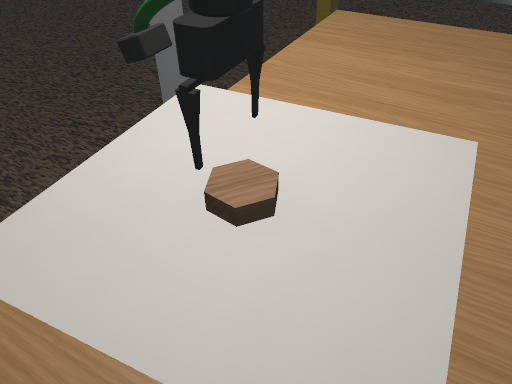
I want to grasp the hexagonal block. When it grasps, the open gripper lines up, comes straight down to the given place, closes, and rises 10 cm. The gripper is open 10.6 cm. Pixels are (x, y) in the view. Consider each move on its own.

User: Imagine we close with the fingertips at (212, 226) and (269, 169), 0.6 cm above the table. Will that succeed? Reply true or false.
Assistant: true

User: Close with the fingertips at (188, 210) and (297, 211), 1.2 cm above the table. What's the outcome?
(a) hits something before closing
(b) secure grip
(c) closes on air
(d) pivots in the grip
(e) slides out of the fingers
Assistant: e

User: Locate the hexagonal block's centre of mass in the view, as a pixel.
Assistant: (242, 191)

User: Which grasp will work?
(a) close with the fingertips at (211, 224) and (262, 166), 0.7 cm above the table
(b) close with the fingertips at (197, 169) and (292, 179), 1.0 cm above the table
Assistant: (a)
